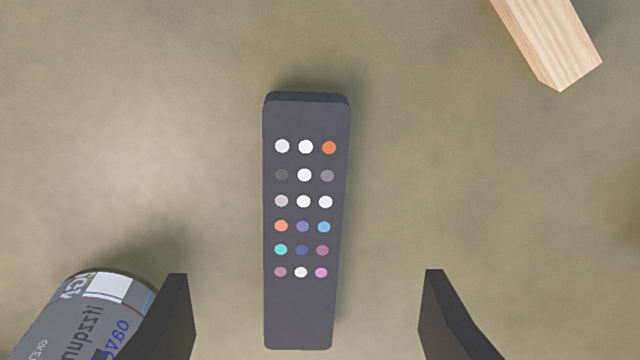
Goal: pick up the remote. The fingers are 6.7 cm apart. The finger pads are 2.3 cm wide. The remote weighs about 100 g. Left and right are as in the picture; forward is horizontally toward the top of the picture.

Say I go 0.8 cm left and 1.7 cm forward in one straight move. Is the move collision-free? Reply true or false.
true
